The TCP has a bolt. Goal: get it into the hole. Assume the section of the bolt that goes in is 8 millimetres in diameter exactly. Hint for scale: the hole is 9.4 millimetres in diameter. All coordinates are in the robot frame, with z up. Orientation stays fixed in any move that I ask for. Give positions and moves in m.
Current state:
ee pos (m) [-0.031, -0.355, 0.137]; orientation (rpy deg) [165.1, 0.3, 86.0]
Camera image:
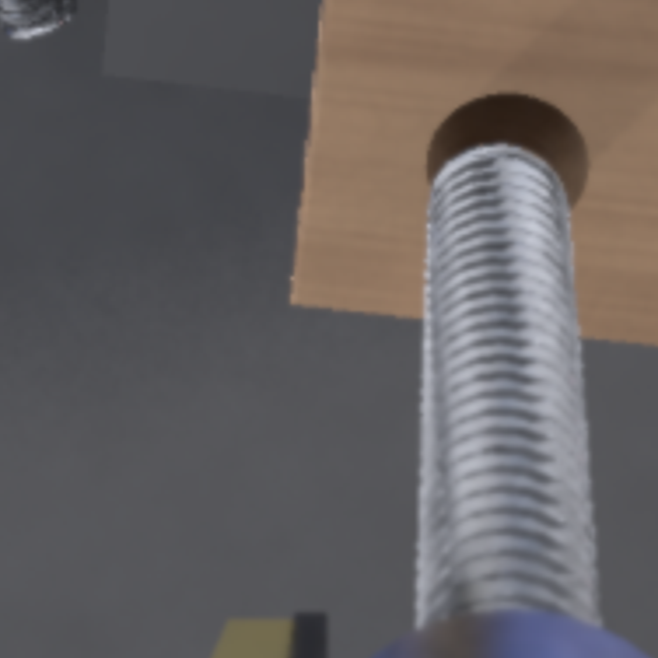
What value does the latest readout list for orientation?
[165.1, 0.3, 86.0]

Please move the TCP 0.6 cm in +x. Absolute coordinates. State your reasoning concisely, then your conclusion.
Now at [-0.031, -0.355, 0.137]
Move by [0.006, 0.000, 0.000]
x: -0.031 + 0.006 = -0.025
y: -0.355 + 0.000 = -0.355
z: 0.137 + 0.000 = 0.137
=> [-0.025, -0.355, 0.137]
